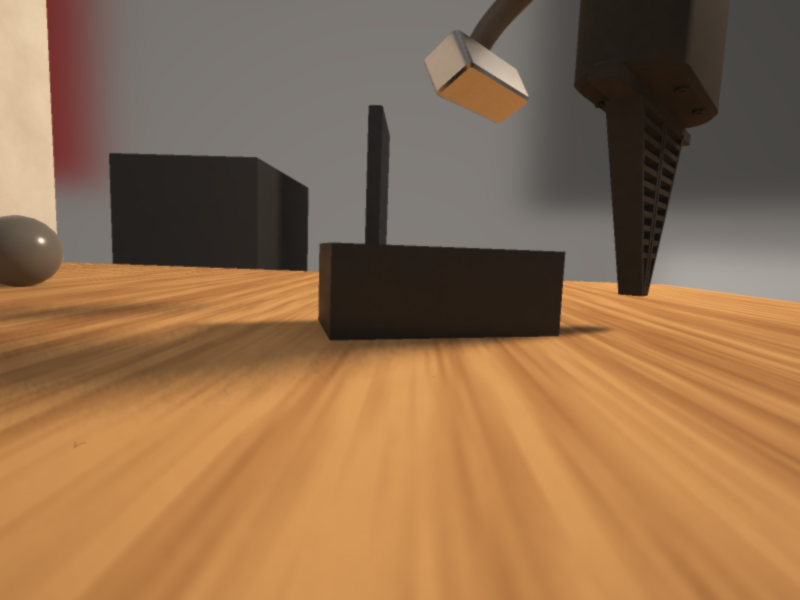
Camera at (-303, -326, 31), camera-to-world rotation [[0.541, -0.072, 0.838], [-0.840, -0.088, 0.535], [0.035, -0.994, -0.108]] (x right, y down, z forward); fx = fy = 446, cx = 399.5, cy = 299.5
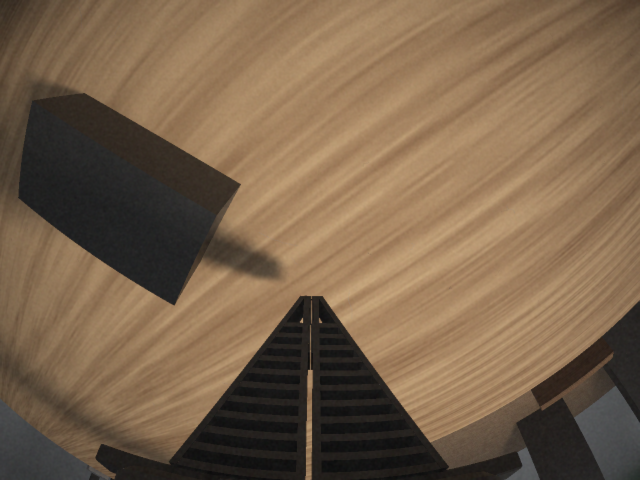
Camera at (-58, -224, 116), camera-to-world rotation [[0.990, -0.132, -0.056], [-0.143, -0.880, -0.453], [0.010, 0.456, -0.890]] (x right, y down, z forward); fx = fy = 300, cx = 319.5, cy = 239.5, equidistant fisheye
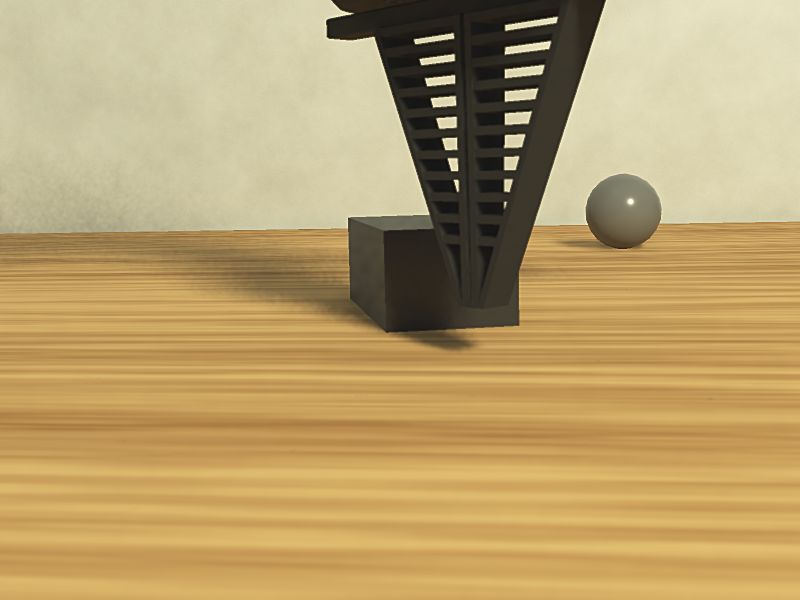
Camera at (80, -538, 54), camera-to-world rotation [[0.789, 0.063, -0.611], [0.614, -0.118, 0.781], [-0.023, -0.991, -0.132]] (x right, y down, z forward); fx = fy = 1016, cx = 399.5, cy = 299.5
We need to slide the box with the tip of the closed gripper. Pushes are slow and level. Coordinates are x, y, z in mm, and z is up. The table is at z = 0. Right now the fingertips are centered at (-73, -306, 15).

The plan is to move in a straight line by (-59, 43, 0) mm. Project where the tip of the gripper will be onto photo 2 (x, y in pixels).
(155, 235)

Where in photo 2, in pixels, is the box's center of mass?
(116, 188)

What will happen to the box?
It slides, and turns clockwise by about 15° (seen from above).
